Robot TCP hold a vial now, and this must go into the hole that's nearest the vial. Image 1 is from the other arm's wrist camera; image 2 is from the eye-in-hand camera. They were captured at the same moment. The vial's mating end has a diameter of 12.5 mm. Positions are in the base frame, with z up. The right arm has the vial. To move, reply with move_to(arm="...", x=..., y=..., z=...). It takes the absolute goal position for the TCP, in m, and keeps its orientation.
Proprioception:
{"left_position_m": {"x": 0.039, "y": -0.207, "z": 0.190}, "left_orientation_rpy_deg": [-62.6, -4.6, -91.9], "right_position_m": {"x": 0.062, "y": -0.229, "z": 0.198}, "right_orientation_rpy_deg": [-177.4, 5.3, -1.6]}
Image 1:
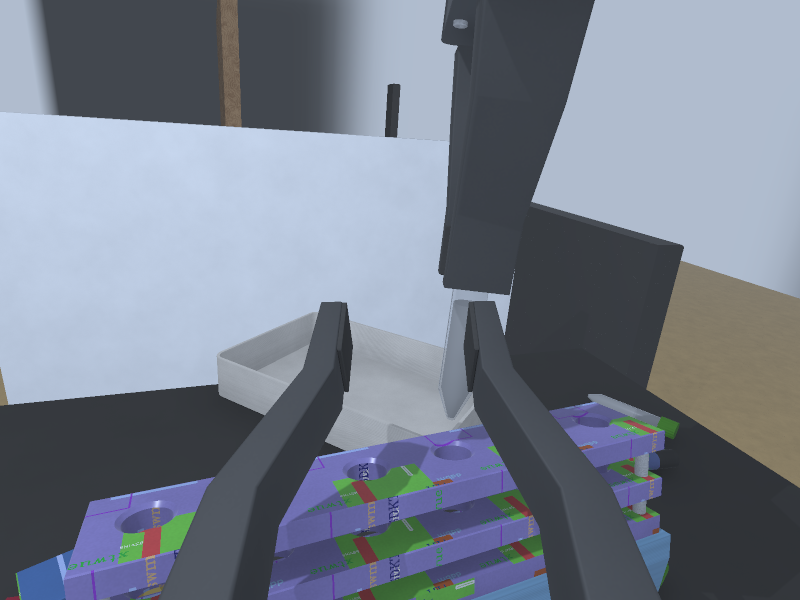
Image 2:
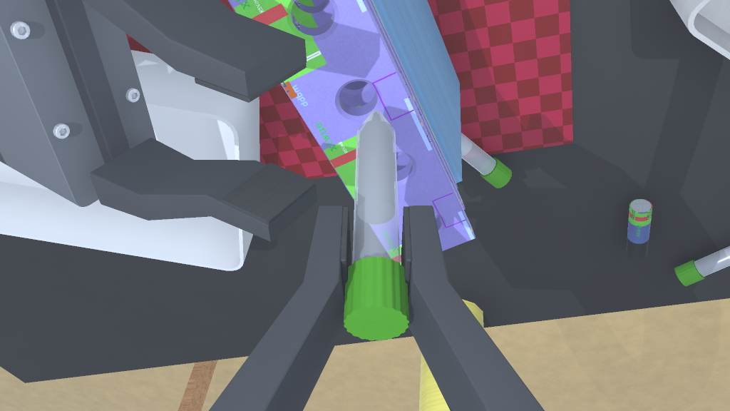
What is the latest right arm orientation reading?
[-177.4, 5.3, -1.6]

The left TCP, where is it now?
{"x": 0.039, "y": -0.207, "z": 0.190}
